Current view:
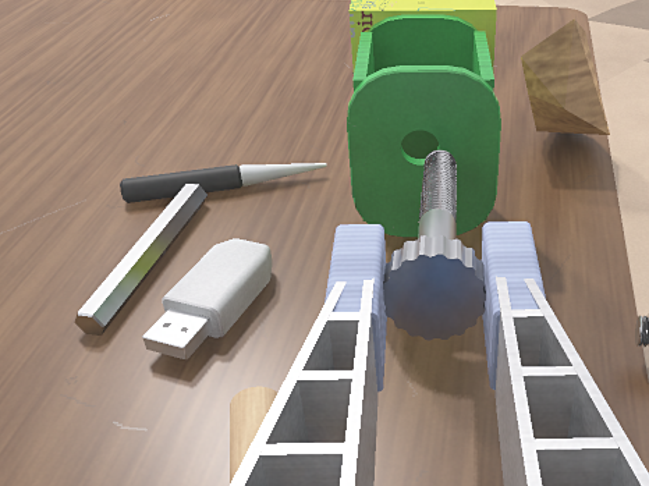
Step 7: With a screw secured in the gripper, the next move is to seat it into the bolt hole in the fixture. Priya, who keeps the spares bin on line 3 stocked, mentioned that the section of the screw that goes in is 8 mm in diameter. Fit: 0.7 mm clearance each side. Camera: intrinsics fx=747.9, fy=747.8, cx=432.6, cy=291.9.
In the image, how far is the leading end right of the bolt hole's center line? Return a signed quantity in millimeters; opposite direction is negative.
4.8

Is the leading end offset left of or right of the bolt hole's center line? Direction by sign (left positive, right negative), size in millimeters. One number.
-4.8

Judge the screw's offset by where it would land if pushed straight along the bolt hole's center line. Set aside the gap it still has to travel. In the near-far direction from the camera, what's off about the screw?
It's too far from the camera.

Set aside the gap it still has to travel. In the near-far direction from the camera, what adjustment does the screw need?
Move it nearer the camera.

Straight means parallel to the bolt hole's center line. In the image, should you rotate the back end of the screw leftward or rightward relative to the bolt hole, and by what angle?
Rightward, 2°

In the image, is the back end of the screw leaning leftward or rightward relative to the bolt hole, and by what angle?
Leftward, 2°

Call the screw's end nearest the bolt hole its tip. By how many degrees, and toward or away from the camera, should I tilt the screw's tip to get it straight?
4 degrees, toward the camera.

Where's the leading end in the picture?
[440, 164]

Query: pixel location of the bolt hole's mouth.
[420, 147]

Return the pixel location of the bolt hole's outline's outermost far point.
[420, 164]

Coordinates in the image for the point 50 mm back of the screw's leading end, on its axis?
[434, 279]

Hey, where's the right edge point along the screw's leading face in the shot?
[456, 164]

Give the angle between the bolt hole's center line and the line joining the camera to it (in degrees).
28°

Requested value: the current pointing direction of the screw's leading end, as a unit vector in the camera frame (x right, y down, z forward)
[0.03, -0.57, 0.82]

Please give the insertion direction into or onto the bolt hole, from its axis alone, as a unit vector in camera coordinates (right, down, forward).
[-0.01, -0.63, 0.78]

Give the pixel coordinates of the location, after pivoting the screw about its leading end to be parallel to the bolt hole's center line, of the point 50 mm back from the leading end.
[446, 294]

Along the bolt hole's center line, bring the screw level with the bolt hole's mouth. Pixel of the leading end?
[439, 156]
